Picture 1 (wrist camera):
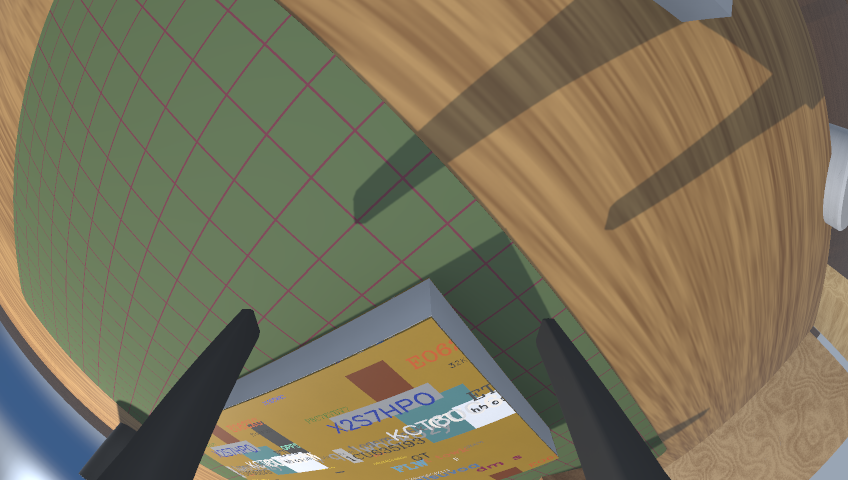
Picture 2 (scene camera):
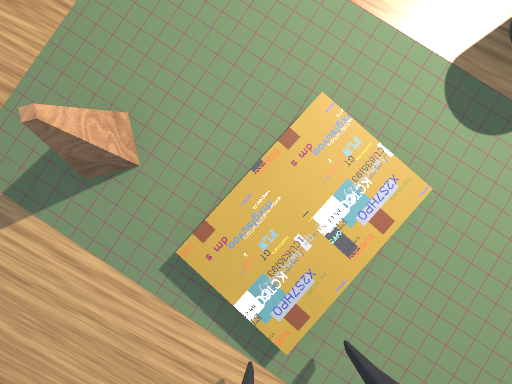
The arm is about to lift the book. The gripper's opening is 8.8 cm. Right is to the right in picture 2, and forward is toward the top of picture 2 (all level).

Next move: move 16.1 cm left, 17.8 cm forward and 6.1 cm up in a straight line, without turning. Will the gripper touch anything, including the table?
No.
